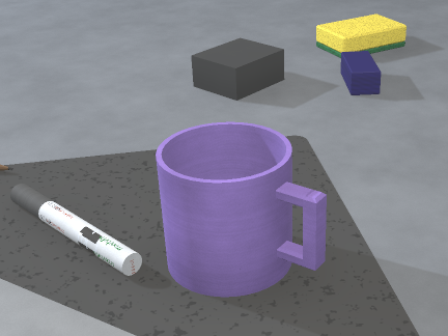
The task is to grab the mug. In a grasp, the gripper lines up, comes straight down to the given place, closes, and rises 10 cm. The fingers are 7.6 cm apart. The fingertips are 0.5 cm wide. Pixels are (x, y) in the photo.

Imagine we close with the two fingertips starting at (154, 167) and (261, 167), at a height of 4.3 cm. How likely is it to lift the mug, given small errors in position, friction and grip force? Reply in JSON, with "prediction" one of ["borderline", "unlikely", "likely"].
{"prediction": "unlikely"}
